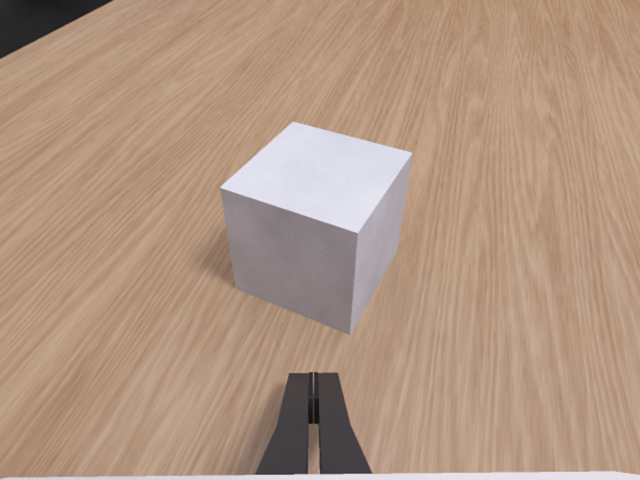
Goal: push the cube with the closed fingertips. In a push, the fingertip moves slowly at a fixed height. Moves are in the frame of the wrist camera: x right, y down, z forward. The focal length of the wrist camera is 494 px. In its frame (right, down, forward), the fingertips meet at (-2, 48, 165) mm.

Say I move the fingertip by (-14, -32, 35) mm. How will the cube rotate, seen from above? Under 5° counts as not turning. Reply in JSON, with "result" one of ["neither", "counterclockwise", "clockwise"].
{"result": "clockwise"}

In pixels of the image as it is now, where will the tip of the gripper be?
(279, 278)

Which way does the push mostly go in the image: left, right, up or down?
up
